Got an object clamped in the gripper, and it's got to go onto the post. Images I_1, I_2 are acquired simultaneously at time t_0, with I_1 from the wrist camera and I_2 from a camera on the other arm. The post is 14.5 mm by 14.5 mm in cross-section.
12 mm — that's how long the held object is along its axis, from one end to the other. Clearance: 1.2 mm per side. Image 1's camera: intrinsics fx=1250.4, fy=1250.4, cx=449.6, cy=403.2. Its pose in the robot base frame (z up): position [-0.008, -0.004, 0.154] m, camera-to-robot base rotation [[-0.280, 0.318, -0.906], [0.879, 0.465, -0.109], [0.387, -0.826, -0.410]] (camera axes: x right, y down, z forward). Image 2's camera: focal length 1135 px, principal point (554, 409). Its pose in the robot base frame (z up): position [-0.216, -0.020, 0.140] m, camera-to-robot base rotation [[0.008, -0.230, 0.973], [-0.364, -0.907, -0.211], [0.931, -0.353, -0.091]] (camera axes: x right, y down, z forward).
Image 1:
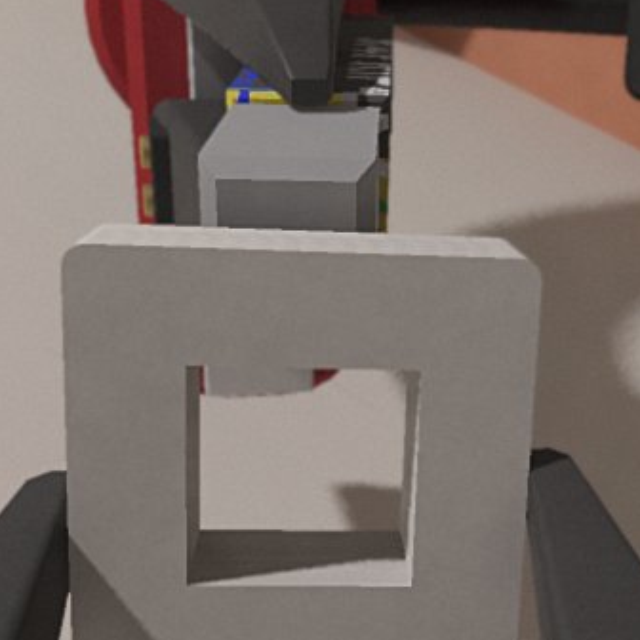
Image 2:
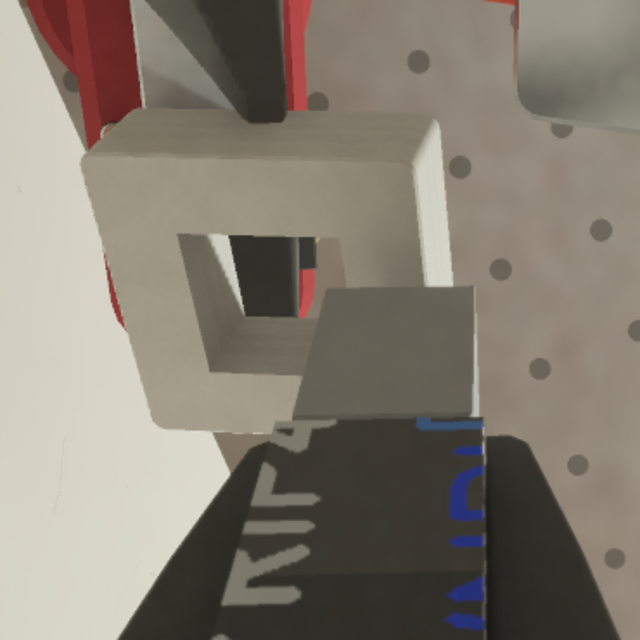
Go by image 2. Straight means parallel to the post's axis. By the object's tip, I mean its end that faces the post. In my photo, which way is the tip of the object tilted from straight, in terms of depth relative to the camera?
Away from the camera
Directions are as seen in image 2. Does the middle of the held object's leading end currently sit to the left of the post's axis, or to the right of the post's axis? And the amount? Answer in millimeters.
Left, 14.2 mm
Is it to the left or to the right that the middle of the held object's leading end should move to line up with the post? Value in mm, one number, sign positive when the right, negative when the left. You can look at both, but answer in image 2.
14.2
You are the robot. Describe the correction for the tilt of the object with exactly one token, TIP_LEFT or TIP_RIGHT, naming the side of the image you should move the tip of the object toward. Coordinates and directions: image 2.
TIP_RIGHT
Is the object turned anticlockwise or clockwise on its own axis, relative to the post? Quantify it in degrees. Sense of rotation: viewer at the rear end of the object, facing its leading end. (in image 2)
Clockwise, 2°
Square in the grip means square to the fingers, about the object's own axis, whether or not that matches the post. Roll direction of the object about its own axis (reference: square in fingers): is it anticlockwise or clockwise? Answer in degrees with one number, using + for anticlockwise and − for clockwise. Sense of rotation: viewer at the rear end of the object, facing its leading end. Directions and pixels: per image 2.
-5
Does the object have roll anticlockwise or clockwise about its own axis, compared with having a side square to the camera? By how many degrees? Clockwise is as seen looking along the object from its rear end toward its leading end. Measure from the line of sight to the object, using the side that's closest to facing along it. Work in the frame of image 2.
Clockwise, 35°
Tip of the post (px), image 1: (287, 247)
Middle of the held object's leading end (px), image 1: (302, 434)
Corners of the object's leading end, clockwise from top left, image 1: (89, 222), (516, 238), (492, 622), (98, 622)
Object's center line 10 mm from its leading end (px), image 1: (302, 471)
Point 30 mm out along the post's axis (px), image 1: (246, 388)
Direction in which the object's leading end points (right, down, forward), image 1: [-0.11, -0.25, 0.96]
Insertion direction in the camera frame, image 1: [-0.04, -0.40, 0.92]
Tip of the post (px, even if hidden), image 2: (406, 344)
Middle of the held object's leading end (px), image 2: (271, 308)
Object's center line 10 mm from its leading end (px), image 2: (298, 263)
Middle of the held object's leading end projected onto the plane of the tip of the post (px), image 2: (262, 333)
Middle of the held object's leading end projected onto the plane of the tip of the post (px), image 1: (307, 407)
